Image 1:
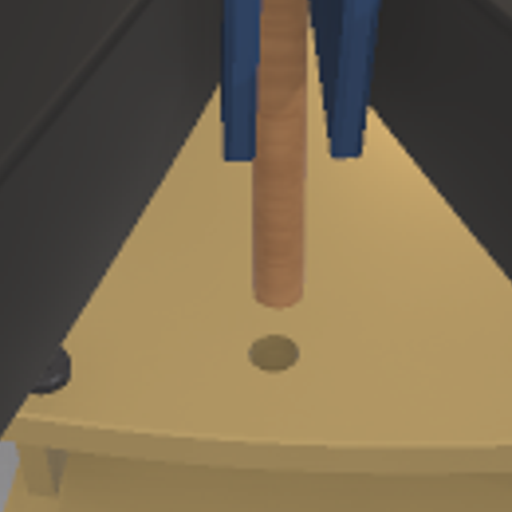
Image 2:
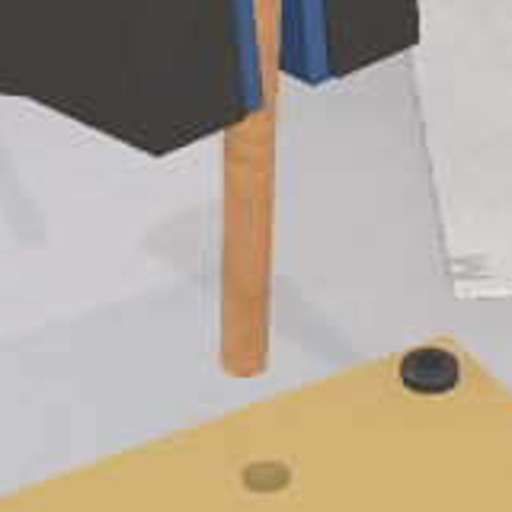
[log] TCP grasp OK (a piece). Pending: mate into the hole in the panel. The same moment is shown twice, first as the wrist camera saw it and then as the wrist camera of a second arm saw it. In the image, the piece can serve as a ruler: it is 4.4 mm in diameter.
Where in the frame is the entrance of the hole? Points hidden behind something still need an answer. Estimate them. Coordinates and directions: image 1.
(273, 353)

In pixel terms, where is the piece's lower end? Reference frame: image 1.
(278, 291)

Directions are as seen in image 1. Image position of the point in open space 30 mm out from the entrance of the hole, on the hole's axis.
(277, 120)

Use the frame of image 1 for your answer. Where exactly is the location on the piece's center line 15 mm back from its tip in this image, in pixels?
(279, 156)

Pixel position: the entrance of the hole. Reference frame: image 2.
(265, 476)

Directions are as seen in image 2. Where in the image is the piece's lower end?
(243, 361)

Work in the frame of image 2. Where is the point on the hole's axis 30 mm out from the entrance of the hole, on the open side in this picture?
(252, 206)

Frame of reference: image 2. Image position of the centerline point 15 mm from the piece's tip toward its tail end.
(247, 231)

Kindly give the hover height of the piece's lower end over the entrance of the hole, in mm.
12.1

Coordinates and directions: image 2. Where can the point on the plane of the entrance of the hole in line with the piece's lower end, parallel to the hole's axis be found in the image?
(249, 463)

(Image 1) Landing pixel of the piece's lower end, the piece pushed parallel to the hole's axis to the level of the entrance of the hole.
(276, 373)

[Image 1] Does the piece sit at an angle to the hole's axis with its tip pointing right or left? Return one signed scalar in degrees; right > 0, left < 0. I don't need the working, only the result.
1

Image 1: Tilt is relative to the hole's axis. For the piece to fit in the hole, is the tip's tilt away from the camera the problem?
No

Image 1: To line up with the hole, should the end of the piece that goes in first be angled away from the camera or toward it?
away

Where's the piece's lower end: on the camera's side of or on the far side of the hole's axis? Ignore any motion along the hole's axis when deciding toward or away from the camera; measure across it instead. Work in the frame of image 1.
camera's side

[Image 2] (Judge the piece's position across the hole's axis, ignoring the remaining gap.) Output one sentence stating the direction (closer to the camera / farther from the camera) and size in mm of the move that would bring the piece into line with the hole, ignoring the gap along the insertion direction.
Move it 2.0 mm closer to the camera.

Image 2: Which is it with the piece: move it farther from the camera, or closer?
Move it closer to the camera, 2.0 mm.
